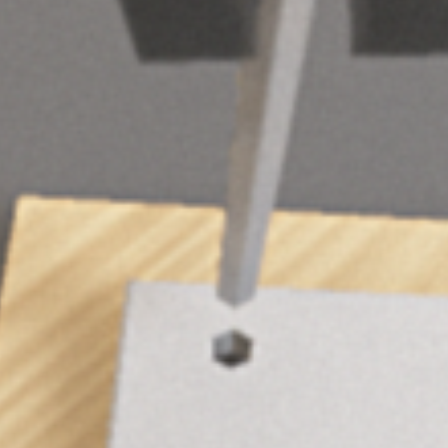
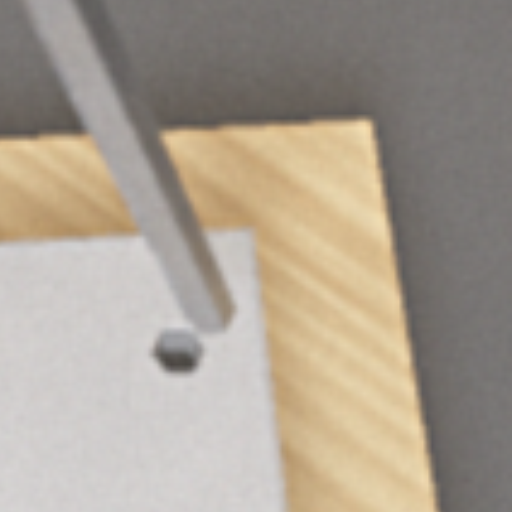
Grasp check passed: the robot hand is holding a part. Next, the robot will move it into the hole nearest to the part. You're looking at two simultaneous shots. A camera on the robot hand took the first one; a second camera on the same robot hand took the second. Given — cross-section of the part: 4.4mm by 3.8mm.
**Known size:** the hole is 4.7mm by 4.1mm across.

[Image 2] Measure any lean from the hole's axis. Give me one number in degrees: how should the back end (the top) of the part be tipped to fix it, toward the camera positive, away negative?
-4°
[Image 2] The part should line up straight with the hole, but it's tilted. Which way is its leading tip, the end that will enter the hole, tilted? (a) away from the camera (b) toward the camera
a
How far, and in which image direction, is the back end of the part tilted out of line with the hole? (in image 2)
12° to the left
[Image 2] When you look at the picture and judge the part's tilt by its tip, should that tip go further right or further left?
The tip should go further left.
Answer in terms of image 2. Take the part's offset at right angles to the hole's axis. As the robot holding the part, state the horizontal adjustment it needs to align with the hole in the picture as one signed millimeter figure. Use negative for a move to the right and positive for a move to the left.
+2 mm
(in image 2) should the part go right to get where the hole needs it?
no
